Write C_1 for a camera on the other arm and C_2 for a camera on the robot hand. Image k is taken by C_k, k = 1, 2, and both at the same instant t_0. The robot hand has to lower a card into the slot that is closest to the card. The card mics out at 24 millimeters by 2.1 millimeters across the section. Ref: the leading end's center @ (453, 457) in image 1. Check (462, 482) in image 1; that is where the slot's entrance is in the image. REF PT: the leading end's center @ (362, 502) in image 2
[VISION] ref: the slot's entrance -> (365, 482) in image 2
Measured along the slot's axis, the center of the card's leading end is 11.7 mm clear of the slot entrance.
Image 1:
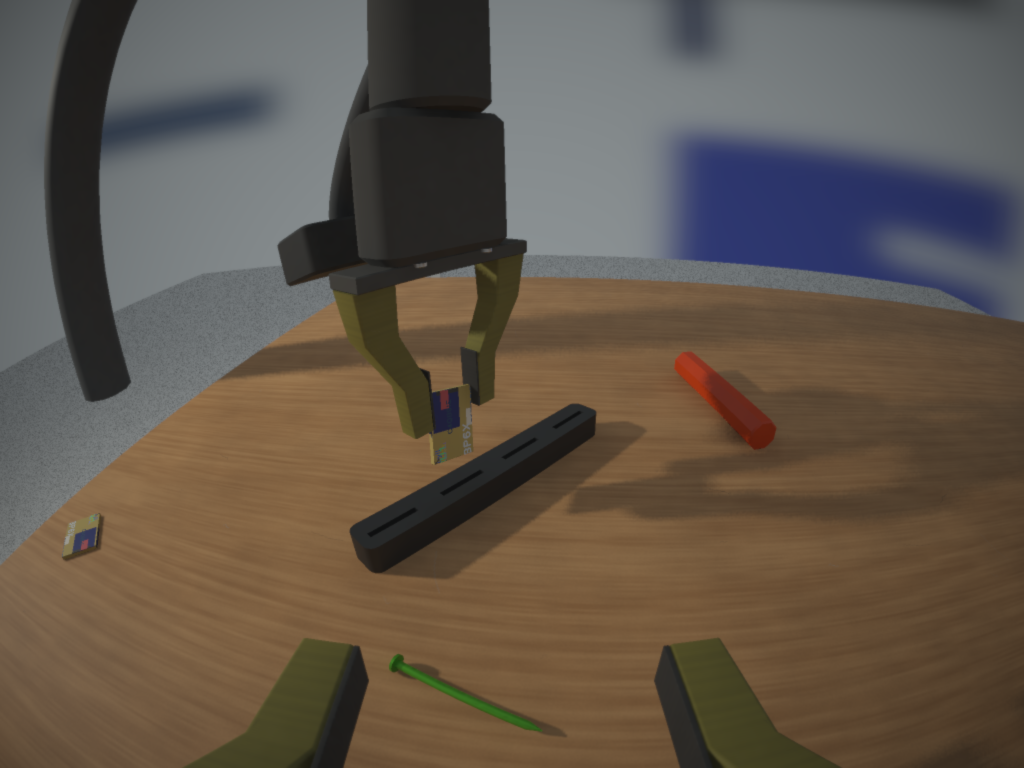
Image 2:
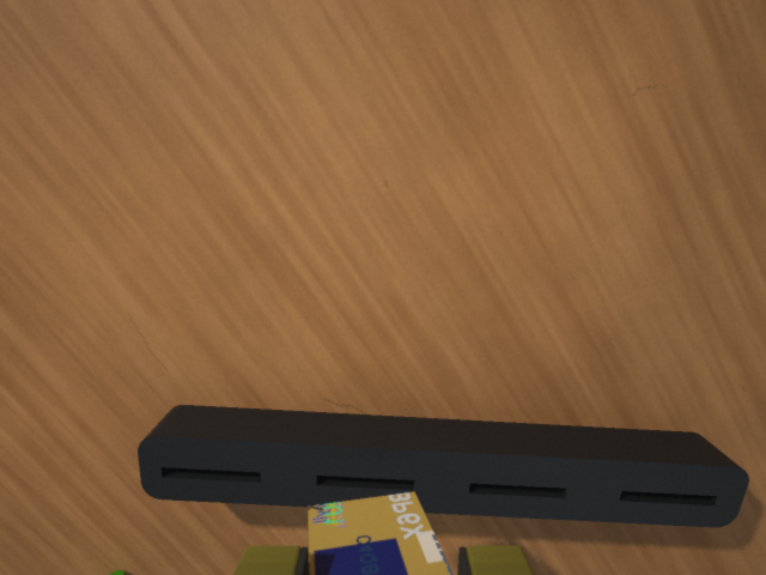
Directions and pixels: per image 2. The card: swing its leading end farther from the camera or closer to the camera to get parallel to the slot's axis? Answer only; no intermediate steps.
Closer

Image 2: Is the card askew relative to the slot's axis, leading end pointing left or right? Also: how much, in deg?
Left, 11°

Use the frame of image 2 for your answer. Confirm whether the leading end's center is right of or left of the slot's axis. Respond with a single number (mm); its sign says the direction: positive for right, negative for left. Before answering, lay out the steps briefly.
Leading end at (362, 502), slot at (365, 482)
Gap along the axis ≈ 11.7 mm
Pushed straight in, it lands at (364, 467)
Its miss has a component of 1.5 px left
Scale that way ≈ 3.96 px/mm
Offset = 1.5 / 3.96 = 0.4 mm
So: -0.4

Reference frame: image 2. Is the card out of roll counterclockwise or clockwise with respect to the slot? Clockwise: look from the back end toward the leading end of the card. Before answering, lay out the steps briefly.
Across its leading end, its midline runs from (308, 510) to (414, 495)
Matched to the slot, that would run from (308, 507) to (414, 498)
So it's rolled about 3° counterclockwise
So: Counterclockwise

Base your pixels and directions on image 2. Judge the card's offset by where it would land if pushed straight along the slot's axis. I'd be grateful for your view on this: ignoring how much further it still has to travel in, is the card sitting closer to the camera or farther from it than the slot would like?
closer

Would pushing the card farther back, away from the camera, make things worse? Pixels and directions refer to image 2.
No
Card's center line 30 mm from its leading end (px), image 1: (449, 392)
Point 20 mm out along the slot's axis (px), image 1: (458, 445)
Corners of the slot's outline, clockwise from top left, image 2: (316, 475), (414, 480), (413, 490), (316, 485)
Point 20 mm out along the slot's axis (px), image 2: (361, 552)
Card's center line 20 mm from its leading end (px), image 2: (379, 571)
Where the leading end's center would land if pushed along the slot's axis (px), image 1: (455, 478)

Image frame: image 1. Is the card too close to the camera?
No.

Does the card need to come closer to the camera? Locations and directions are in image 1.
Yes.
